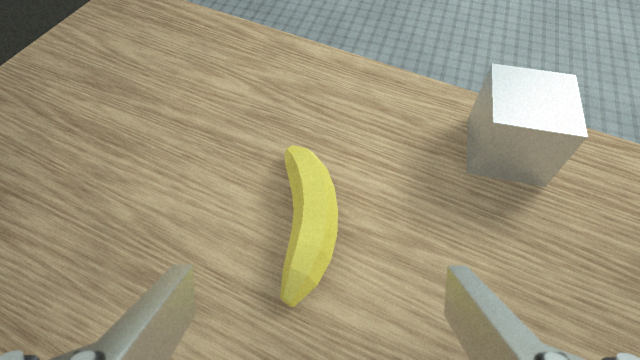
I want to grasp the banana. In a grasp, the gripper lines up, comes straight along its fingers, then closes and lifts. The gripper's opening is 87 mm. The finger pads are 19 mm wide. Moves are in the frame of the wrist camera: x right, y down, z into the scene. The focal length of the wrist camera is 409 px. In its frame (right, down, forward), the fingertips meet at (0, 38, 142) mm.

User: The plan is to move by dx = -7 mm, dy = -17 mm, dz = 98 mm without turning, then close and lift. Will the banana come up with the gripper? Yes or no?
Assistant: No

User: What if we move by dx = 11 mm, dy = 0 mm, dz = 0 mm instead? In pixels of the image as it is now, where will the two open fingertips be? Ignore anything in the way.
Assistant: (224, 290) and (475, 291)

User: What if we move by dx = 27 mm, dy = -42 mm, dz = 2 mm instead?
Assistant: (272, 168) and (520, 169)
